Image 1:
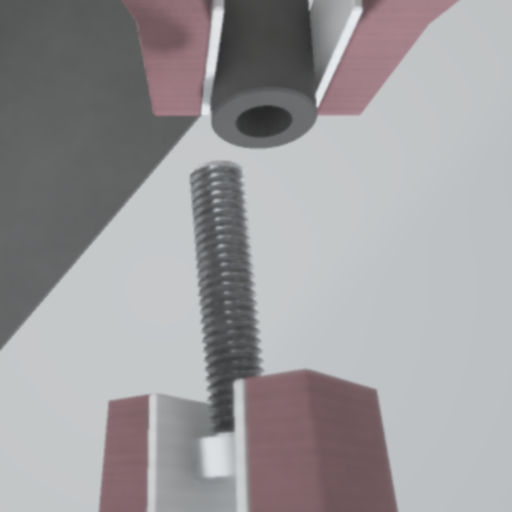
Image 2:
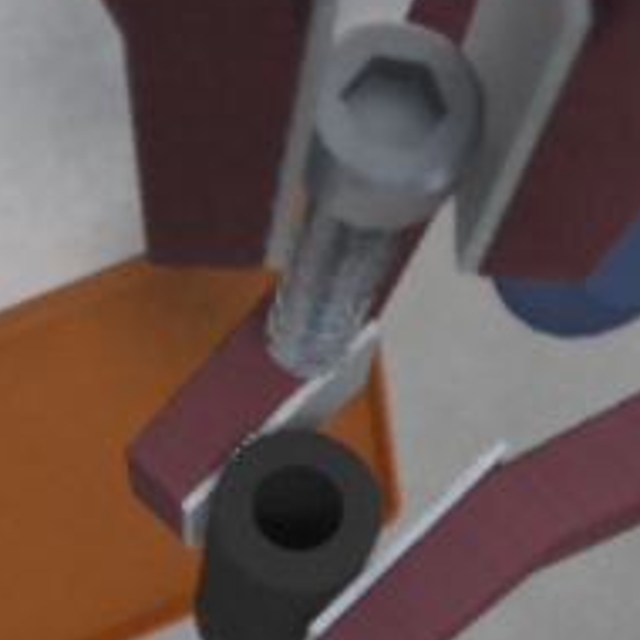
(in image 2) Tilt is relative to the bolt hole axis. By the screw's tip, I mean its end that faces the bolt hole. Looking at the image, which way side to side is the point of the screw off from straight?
Left
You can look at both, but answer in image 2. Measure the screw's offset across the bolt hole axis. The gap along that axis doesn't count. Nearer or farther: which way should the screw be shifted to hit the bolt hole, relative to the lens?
Nearer
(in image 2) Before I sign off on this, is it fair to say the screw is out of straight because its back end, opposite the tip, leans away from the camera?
No
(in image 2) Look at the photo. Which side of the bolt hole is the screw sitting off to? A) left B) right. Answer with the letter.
A
